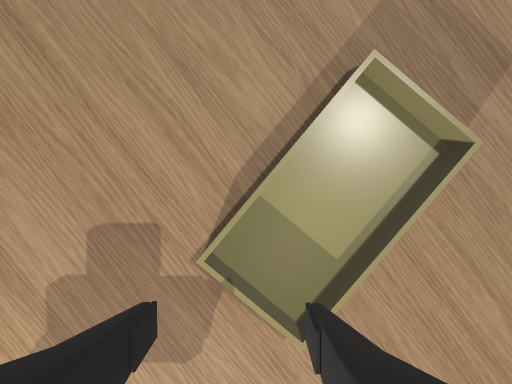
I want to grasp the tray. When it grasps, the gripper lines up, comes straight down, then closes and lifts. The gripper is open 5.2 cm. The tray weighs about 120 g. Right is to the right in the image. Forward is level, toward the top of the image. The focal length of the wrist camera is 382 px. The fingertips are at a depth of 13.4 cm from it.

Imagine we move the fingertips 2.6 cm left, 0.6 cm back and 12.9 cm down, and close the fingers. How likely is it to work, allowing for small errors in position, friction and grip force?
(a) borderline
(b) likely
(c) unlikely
a

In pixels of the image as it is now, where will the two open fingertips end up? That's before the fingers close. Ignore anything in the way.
(171, 256) and (246, 256)
